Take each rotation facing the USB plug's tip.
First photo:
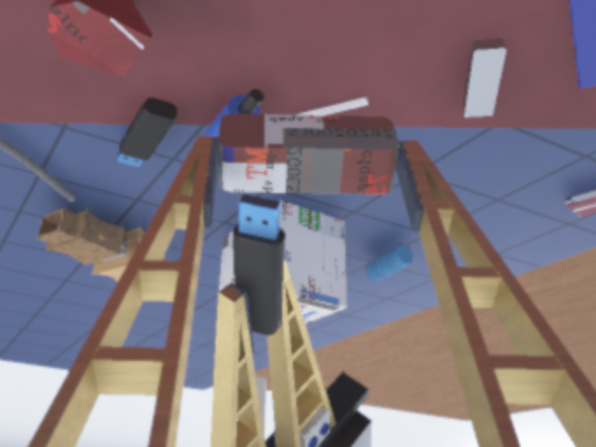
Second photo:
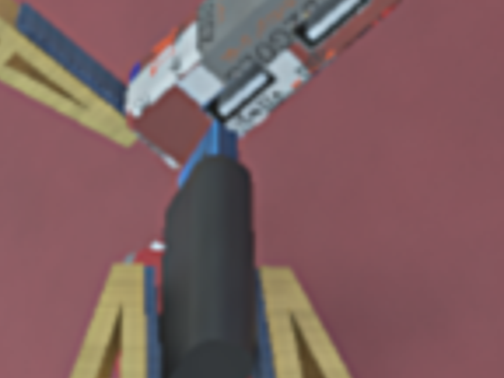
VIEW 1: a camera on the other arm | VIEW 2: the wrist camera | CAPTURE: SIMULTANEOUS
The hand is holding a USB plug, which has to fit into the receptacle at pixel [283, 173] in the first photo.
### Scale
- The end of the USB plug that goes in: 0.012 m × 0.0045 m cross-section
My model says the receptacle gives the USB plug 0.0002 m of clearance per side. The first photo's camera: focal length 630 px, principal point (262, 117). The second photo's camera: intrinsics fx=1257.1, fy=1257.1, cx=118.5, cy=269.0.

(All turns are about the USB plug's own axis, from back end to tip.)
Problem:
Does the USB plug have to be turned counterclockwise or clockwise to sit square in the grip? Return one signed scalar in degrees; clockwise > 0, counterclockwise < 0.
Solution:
25
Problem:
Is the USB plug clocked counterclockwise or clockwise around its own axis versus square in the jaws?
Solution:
counterclockwise
